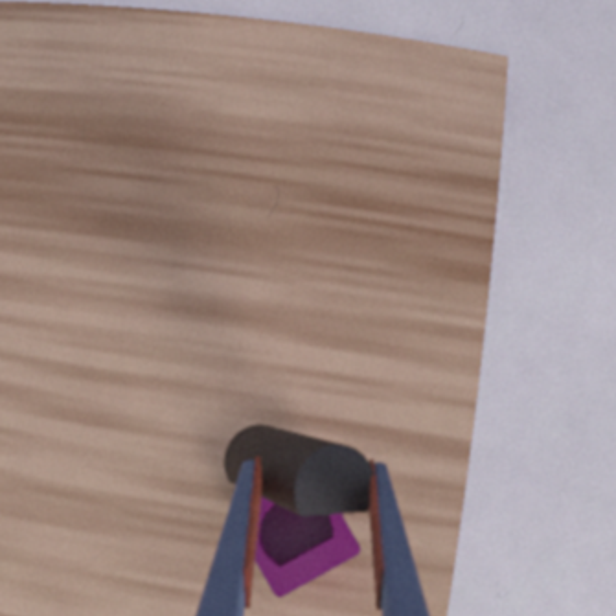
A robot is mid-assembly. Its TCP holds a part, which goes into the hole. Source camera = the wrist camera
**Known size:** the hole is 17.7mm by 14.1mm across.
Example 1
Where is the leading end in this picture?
[258, 460]
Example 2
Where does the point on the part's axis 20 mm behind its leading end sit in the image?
[295, 474]
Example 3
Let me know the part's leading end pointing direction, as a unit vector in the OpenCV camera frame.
[-0.42, -0.04, 0.91]
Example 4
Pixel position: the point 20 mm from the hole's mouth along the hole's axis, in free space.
[295, 536]
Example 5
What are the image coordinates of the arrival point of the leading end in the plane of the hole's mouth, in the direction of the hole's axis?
[260, 462]
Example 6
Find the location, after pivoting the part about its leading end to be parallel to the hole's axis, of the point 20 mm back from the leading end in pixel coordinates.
[253, 455]
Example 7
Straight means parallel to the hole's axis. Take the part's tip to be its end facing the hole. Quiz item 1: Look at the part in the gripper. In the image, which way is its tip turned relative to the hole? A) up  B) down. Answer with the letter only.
A
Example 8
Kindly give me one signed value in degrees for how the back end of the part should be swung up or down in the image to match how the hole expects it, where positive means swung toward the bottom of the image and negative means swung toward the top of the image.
-10°
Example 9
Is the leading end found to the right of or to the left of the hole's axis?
Left
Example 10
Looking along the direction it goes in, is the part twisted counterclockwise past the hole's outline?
No.
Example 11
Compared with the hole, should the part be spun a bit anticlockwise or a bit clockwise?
anticlockwise
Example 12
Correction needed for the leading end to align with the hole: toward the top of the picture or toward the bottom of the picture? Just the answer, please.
Down
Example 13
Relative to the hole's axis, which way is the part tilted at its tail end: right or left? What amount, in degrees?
25° right
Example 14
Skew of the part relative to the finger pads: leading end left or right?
Left
